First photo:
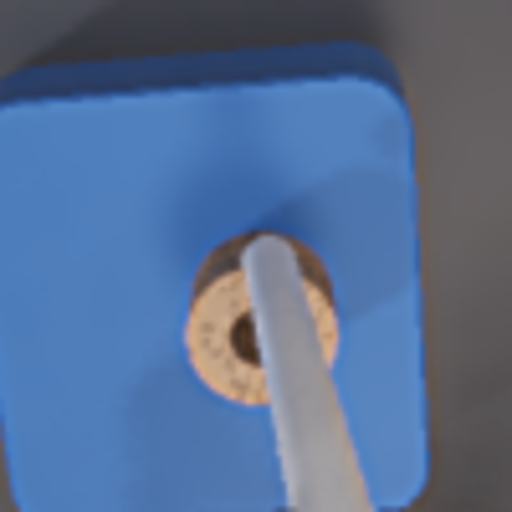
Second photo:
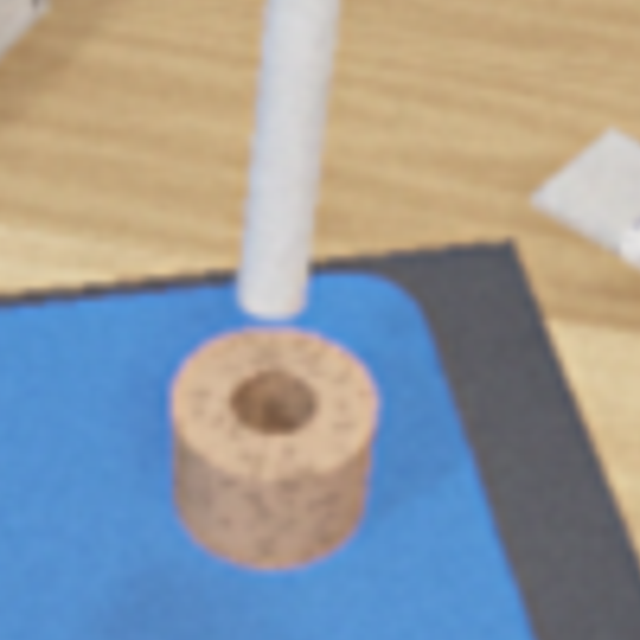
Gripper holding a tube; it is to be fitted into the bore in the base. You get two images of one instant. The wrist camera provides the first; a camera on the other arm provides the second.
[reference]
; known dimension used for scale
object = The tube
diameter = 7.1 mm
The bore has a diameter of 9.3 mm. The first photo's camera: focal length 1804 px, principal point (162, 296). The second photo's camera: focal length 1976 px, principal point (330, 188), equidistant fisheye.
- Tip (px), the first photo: (269, 260)
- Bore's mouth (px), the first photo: (261, 337)
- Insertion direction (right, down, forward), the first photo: [0.06, -0.38, 0.92]
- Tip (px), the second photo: (271, 297)
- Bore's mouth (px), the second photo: (274, 401)
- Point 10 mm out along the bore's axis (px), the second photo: (278, 335)
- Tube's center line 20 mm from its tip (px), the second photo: (287, 144)
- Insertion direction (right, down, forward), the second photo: [-0.06, 0.74, 0.66]
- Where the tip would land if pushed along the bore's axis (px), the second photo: (270, 314)
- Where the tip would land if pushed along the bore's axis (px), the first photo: (269, 253)
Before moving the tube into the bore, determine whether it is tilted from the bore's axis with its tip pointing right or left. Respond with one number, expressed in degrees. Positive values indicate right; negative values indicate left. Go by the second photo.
-2
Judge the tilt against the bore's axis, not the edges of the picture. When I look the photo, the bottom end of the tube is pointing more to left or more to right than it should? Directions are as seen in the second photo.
left
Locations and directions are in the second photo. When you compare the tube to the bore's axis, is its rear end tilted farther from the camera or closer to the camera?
Farther
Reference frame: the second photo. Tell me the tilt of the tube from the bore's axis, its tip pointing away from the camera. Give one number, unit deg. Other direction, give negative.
-7
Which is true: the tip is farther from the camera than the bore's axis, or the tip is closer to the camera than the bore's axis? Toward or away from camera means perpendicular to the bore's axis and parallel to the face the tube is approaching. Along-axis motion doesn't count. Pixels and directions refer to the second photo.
Farther
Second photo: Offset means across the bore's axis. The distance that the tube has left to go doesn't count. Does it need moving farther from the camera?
No.
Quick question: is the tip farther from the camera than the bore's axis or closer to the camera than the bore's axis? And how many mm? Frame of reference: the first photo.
12.8 mm closer
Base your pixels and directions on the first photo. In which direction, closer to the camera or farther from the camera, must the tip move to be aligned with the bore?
Farther
